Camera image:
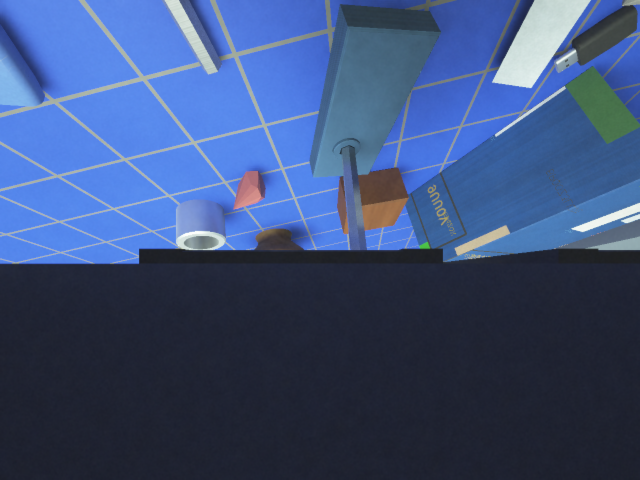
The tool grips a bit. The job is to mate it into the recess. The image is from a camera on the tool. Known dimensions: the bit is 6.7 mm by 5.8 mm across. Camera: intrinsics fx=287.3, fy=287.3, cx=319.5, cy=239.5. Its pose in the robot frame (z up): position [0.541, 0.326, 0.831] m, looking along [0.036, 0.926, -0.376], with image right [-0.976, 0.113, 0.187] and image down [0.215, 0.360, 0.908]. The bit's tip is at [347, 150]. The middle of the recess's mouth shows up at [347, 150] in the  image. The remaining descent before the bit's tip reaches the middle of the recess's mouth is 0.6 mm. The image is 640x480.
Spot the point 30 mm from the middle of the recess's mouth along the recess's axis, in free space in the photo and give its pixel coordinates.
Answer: [363, 207]

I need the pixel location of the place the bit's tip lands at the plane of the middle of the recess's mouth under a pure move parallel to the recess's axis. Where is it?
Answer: [347, 149]

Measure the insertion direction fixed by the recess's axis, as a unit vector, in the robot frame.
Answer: [0.00, 0.00, -1.00]

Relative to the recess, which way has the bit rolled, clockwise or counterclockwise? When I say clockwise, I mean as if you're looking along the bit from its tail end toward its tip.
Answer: counterclockwise

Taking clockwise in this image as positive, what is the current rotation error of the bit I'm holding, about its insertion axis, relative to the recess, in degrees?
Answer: -9°

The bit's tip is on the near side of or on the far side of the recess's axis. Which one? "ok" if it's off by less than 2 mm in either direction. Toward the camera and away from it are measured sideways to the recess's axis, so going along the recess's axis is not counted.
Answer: ok

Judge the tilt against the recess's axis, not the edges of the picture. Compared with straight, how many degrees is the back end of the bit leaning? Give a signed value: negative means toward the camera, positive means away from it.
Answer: -5°

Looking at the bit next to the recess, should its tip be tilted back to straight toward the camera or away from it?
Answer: Its tip should be tilted back toward the camera.
